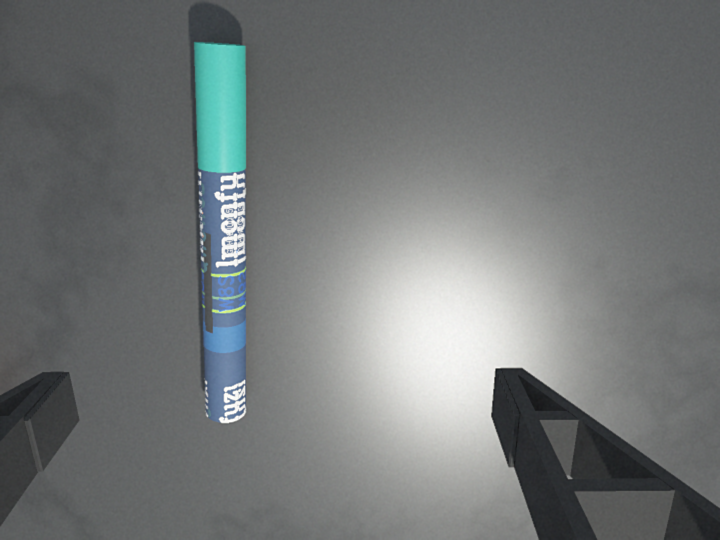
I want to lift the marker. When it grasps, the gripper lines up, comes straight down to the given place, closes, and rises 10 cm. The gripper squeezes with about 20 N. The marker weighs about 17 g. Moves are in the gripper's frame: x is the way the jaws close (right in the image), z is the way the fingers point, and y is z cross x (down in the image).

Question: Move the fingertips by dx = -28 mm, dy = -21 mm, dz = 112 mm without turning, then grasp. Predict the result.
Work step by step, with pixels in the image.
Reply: Open fingertips: [124, 166] and [352, 164]
Their height above the table: 5 mm
Way in: clear.
The fingers overlap it by 11 mm from their tips.
Width at the pads: 16 mm
Once gripped, the pads press on it head-on.
Weight: about 17 g
Center of mass: [223, 247], 30 mm horizontally from the middle of where it's gripped
The pads can hold that.
Answer: It's held firmly, and lifts cleanly.
